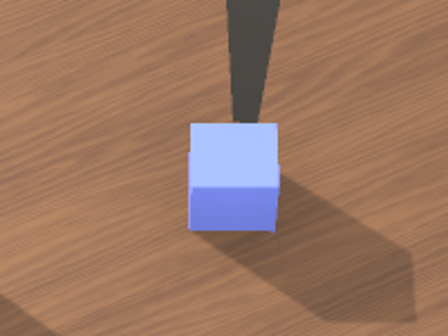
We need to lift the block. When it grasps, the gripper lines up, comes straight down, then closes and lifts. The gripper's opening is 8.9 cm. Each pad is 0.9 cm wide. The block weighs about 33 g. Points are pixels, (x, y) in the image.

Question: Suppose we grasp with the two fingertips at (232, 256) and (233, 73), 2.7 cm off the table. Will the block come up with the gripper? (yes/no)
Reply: yes
